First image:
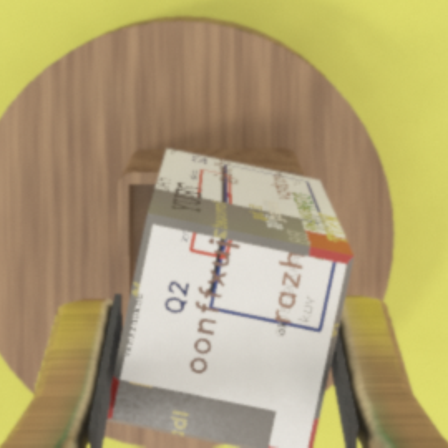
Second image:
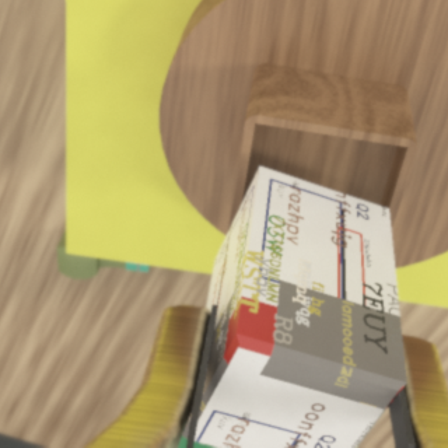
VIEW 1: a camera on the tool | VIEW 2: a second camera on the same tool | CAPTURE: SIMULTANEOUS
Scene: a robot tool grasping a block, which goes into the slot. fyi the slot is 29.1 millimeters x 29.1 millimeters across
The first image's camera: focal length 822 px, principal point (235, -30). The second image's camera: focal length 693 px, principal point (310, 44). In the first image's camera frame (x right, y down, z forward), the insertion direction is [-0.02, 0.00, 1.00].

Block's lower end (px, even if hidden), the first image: (227, 239)
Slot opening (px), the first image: (213, 266)
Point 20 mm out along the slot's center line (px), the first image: (211, 316)
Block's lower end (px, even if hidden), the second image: (299, 231)
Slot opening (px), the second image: (318, 193)
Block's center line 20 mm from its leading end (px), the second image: (295, 316)
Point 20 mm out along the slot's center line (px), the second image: (316, 272)
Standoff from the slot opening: 4.5 mm
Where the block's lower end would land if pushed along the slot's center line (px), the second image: (300, 215)
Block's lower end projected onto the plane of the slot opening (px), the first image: (227, 230)

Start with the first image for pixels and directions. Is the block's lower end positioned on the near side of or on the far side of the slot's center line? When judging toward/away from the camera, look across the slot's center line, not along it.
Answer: Near side

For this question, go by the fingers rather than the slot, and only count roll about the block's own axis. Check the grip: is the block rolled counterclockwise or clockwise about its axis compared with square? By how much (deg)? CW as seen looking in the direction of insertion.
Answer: Clockwise, 12°

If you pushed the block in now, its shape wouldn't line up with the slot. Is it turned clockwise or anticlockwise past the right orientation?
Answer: It's turned clockwise past it.

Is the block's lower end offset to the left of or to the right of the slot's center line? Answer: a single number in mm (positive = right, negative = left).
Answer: +2.4
